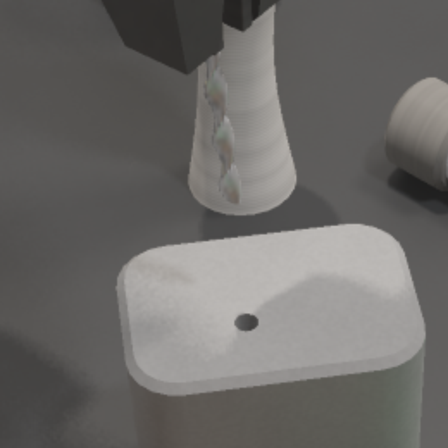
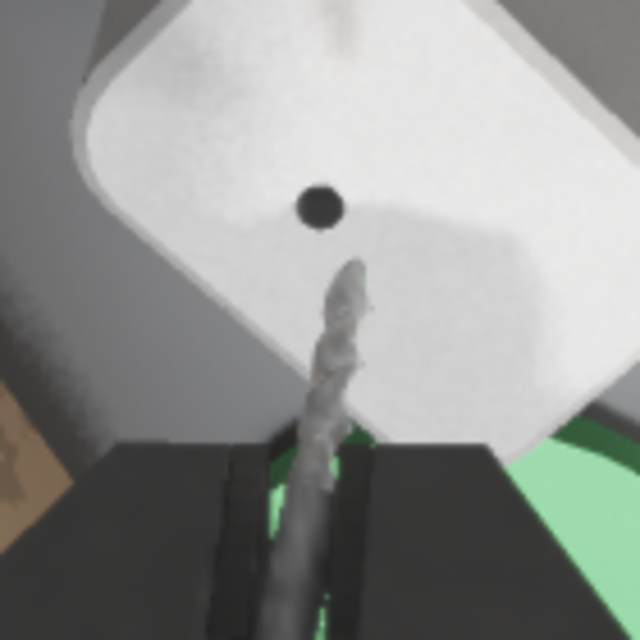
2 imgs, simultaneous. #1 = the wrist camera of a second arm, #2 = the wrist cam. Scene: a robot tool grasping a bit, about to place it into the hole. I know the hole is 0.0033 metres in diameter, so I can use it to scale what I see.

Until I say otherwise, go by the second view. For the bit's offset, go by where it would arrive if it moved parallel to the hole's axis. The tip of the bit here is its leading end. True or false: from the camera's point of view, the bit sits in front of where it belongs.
True

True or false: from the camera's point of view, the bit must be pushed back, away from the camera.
True

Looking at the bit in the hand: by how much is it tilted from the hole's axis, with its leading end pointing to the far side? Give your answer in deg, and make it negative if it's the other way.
+2.2

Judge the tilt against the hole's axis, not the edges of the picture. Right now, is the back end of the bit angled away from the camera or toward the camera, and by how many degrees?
Toward the camera, 2.2 degrees

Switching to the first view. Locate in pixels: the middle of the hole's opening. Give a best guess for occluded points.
(246, 322)

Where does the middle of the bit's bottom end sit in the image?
(231, 198)

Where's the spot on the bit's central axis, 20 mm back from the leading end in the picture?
(212, 71)

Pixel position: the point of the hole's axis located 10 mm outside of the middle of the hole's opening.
(243, 267)

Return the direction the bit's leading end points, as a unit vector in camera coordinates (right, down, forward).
[0.08, 0.63, 0.77]

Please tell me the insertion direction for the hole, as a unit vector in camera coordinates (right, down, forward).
[0.02, 0.64, 0.77]

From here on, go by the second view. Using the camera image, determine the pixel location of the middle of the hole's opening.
(320, 207)

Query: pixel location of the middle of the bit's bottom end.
(354, 280)

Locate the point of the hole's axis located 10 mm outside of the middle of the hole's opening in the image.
(313, 276)

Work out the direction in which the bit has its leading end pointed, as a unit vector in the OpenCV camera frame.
[0.04, -0.49, 0.87]

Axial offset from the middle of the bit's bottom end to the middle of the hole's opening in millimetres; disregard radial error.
17.8 mm

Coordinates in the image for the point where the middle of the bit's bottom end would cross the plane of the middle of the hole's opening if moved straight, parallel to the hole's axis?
(363, 156)

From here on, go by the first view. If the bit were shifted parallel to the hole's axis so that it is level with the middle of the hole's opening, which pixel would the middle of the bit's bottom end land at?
(238, 298)

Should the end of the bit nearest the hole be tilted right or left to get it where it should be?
left

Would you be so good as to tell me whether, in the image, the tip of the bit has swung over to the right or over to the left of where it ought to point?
It has swung 3.6° over to the right.

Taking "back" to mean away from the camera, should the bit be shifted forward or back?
forward

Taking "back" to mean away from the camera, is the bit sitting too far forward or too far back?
too far back
